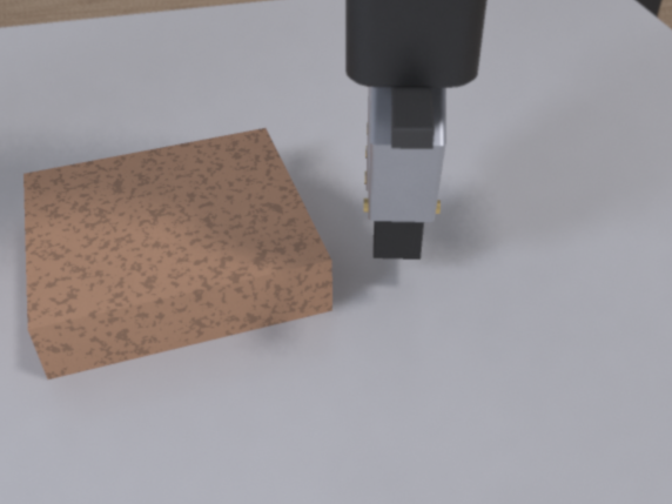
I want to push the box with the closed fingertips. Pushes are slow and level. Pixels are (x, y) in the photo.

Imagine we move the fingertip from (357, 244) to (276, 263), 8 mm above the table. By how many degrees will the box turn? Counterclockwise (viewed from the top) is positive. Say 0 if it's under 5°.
-15
